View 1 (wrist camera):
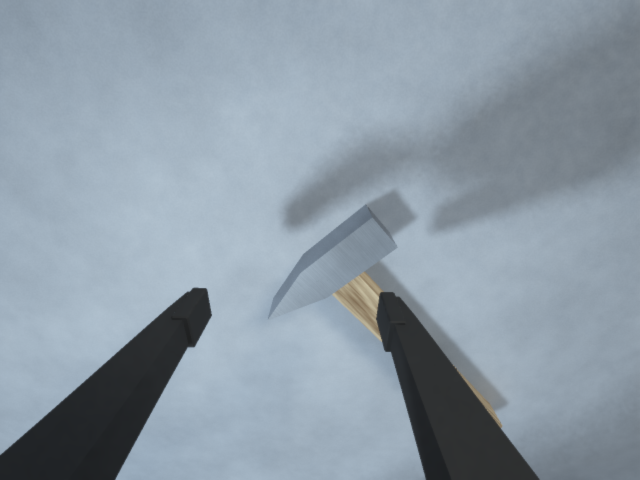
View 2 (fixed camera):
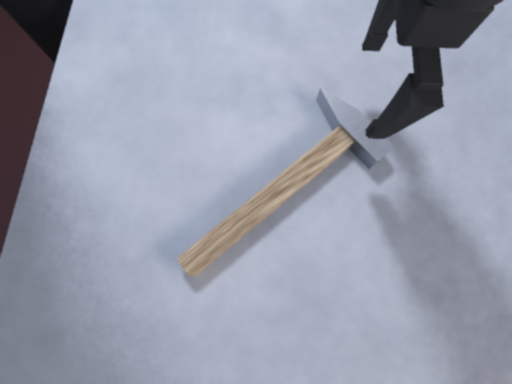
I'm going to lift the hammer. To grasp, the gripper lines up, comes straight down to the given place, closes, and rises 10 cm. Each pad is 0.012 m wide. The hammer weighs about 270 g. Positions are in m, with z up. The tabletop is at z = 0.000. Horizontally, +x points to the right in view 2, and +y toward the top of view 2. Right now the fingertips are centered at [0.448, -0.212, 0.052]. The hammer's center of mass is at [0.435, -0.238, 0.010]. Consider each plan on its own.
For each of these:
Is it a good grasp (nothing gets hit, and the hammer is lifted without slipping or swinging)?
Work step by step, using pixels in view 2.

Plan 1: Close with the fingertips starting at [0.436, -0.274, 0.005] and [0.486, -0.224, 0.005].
Open fingertips: [346, 179] and [396, 128]
Their height above the table: 0.005 m
Way in: clear.
The fingers overlap it by 0.017 m from their tips.
Width at the pads: 0.022 m
Once gripped, the pads press on it head-on.
Weight: about 270 g
Center of mass: [344, 139], 0.028 m horizontally from the middle of where it's gripped
The pads can hold that.
Answer: Yes

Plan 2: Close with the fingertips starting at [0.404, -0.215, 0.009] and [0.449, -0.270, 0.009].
Open fingertips: [309, 116] and [362, 173]
Their height above the table: 0.009 m
Way in: clear.
The fingers overlap it by 0.007 m from their tips.
Width at the pads: 0.019 m
Once gripped, the pads press on it head-on.
Weight: about 270 g
Center of mass: [344, 139], 0.010 m horizontally from the middle of where it's gripped
The pads can hold that.
Answer: Yes

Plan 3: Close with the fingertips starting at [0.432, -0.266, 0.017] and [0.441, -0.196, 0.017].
Open fingertips: [345, 166] and [350, 94]
Their height above the table: 0.017 m
Way in: clear.
The fingers overlap it by 0.005 m from their tips.
Width at the pads: 0.035 m
Once gripped, the pads press on it about 5° from head-on.
Weight: about 270 g
Center of mass: [344, 139], 0.016 m horizontally from the middle of where it's gripped
The pads can hold that.
Answer: Yes

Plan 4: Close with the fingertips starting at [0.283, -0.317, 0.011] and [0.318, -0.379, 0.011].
Open fingertips: [171, 226] and [210, 303]
Their height above the table: 0.011 m
Way in: clear.
The fingers overlap it by 0.005 m from their tips.
Width at the pads: 0.020 m
Once gripped, the pads press on it about 5° from head-on.
Weight: about 270 g
Center of mass: [344, 139], 0.174 m horizontally from the middle of where it's gripped
That's more twist than the pads can resist.
Answer: No

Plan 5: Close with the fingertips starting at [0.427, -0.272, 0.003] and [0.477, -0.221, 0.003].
Open fingertips: [336, 177] and [385, 126]
Their height above the table: 0.003 m
Way in: clear.
The fingers overlap it by 0.019 m from their tips.
Width at the pads: 0.022 m
Once gripped, the pads press on it about 5° from head-on.
Weight: about 270 g
Center of mass: [344, 139], 0.021 m horizontally from the middle of where it's gripped
The pads can hold that.
Answer: Yes
